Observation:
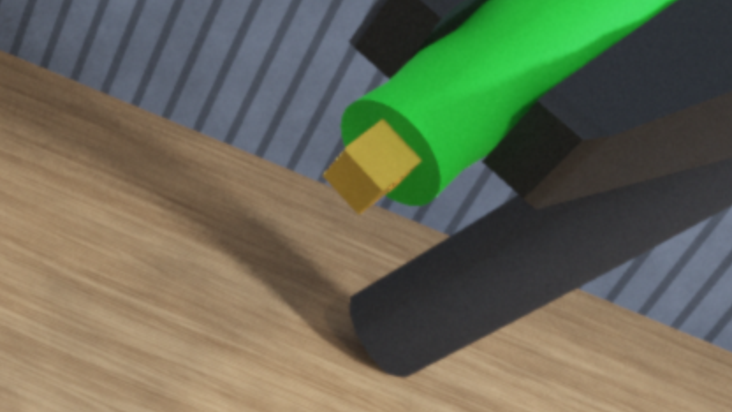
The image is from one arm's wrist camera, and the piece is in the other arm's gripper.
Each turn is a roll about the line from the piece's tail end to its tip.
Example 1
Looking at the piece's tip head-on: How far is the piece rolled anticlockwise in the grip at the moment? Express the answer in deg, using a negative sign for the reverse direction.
-7
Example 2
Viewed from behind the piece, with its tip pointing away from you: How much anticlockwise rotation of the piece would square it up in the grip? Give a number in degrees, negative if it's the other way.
-7
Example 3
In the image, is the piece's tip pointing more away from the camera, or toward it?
toward
